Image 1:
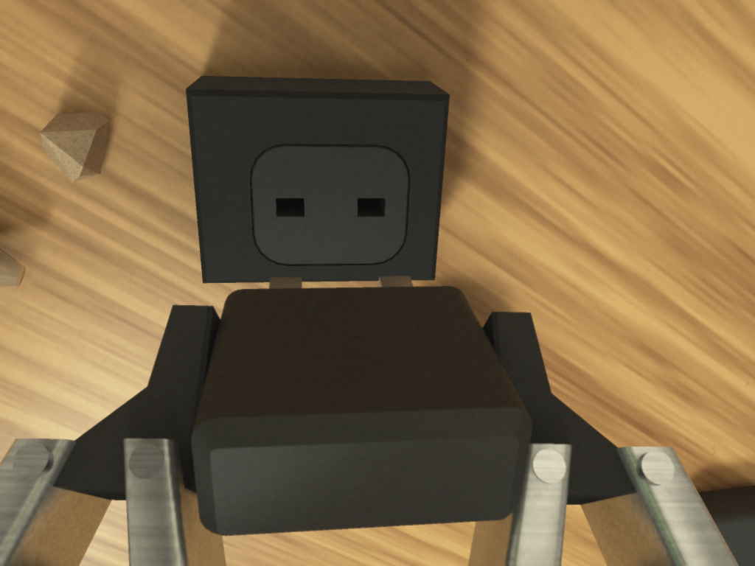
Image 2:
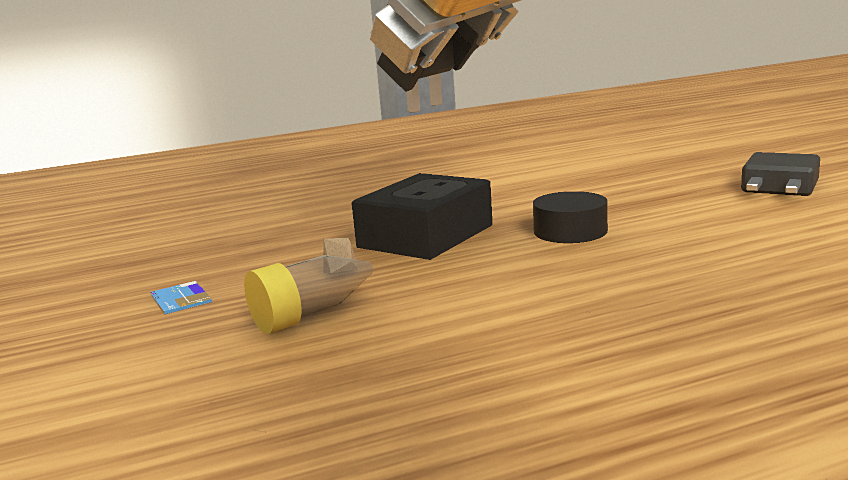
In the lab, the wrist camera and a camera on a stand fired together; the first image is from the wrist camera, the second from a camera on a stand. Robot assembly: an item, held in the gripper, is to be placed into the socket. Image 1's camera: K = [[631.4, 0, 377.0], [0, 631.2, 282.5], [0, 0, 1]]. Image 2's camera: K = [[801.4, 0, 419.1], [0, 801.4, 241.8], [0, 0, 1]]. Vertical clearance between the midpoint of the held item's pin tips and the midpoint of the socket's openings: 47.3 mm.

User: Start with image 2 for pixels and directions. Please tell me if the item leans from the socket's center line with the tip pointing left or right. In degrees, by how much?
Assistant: 0.0°
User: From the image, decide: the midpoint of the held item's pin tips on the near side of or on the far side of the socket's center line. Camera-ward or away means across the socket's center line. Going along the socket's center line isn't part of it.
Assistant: Near side
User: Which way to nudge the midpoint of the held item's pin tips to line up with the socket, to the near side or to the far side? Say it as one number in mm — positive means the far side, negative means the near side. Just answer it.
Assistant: 0.9
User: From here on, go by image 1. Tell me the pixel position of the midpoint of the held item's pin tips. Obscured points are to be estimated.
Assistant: (340, 284)
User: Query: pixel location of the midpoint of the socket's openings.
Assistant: (331, 207)
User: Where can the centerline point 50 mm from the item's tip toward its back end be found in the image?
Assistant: (361, 441)
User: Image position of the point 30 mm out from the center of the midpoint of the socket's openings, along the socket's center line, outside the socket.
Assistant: (336, 247)
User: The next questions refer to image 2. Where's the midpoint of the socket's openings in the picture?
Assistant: (429, 188)
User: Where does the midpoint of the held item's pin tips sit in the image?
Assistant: (425, 108)
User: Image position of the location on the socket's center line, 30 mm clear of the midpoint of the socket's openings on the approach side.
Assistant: (426, 138)
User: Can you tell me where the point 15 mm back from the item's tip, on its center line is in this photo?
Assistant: (423, 81)
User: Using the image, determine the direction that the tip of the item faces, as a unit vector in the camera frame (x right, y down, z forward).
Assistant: [0.08, 0.94, 0.32]
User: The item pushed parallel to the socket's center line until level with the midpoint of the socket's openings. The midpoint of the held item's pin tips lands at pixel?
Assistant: (431, 188)
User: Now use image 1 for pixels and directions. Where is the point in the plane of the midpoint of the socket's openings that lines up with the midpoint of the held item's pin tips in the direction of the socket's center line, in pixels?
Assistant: (330, 212)
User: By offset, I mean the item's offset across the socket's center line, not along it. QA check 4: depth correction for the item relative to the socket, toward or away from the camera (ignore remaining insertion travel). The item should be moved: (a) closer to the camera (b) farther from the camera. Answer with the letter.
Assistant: a
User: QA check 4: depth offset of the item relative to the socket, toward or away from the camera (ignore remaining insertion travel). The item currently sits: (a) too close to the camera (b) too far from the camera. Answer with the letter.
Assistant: b
